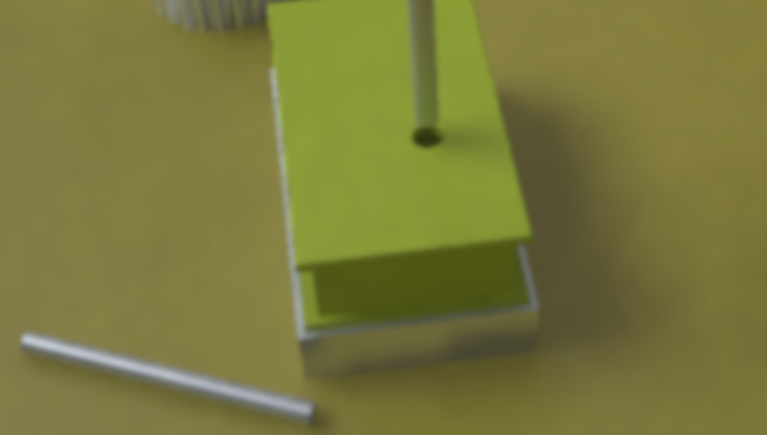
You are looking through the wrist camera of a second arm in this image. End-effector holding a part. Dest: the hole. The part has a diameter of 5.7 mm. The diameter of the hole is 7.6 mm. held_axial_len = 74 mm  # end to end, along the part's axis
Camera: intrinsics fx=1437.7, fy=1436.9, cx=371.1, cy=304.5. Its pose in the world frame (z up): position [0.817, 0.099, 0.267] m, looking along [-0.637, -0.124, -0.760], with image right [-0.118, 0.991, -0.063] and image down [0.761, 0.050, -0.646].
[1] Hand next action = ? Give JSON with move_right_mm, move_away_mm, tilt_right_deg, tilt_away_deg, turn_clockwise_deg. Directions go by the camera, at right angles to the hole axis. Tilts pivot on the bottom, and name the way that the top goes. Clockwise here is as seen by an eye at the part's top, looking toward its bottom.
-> {"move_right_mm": 0.0, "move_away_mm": 0.0, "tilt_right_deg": 0, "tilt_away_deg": 0, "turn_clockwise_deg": 0}
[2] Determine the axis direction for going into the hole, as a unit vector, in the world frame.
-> [0.00, 0.00, -1.00]
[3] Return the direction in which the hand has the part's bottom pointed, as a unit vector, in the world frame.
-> [0.00, 0.00, -1.00]
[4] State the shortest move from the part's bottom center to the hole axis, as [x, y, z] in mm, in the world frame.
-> [0.0, 0.0, 0.0]
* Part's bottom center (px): (426, 119)
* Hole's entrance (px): (427, 136)
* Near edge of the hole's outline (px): (428, 148)
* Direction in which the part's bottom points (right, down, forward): [0.07, 0.65, 0.76]
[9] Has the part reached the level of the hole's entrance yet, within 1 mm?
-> No
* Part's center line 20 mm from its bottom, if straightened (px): (423, 51)
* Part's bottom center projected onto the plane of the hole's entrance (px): (427, 136)
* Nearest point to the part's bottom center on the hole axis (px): (426, 119)
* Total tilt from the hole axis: 0.2°
